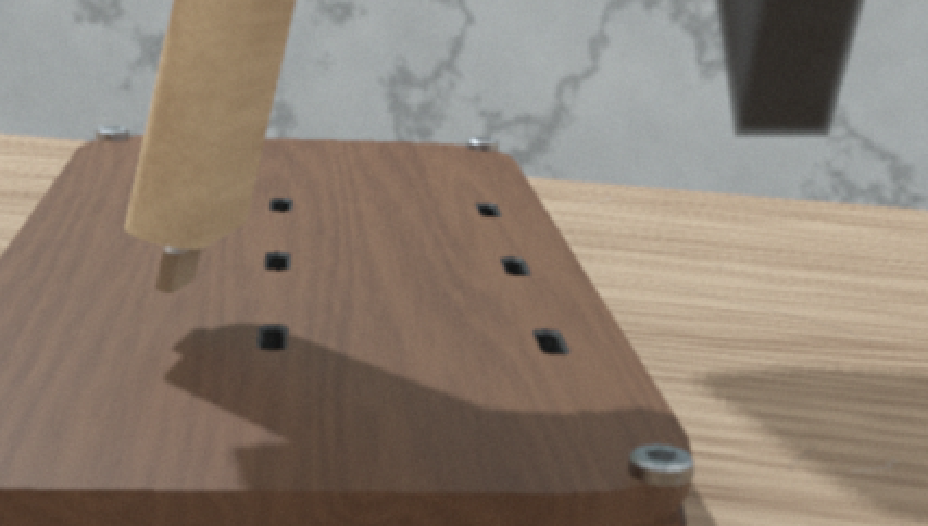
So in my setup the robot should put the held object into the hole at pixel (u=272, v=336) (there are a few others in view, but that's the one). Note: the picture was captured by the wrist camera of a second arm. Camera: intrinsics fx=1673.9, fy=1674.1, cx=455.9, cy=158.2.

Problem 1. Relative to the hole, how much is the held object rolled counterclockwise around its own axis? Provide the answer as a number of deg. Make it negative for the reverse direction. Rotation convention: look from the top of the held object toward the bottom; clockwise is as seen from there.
-16
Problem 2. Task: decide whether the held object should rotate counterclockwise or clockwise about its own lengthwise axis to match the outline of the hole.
counterclockwise
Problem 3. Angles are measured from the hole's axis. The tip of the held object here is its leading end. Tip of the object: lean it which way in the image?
Right
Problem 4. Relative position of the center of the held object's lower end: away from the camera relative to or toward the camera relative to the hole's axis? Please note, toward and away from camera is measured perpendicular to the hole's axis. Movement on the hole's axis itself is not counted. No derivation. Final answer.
away
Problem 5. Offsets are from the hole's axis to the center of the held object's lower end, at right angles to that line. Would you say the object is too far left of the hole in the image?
Yes
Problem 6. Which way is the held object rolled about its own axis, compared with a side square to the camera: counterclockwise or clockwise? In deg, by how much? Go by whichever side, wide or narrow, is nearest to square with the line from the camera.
17° clockwise
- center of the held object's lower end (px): (175,284)
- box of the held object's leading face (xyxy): [153, 274, 195, 294]
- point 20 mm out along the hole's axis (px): (276,185)
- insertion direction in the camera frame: [-0.05, 0.98, 0.19]
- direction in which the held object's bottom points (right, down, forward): [-0.24, 0.96, 0.17]
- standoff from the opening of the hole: 6.0 mm
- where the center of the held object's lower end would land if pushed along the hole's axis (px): (174,329)
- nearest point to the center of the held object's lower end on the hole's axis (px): (273,291)
